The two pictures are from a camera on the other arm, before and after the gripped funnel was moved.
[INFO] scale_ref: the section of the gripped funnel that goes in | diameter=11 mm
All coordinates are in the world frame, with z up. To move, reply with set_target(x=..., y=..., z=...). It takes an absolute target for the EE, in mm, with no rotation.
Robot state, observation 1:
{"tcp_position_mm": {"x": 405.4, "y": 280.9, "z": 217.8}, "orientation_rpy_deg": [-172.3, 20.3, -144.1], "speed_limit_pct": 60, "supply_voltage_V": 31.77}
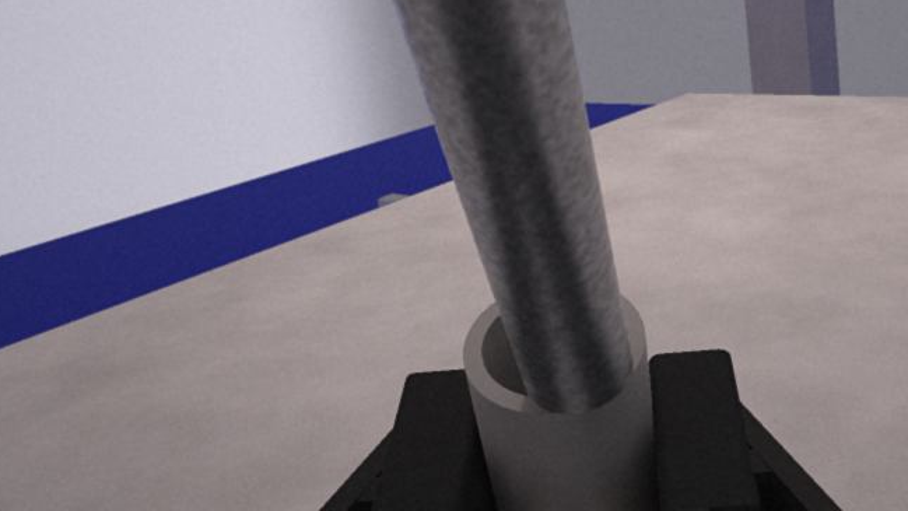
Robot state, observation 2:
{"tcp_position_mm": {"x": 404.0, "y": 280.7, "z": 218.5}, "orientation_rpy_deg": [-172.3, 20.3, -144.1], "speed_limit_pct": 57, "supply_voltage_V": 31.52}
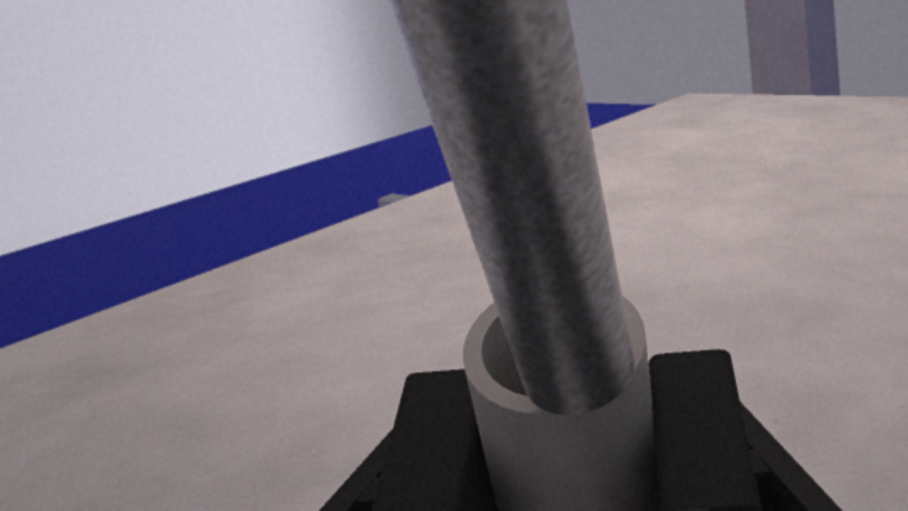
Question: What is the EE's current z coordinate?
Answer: 218.5
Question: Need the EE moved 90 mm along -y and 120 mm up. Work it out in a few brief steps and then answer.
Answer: Now at {"x": 404.0, "y": 280.7, "z": 218.5}
Move by {"x": 0.0, "y": -90.0, "z": 120.0}
x: 404.0 + 0.0 = 404.0
y: 280.7 - 90.0 = 190.7
z: 218.5 + 120.0 = 338.5
Answer: set_target(x=404.0, y=190.7, z=338.5)
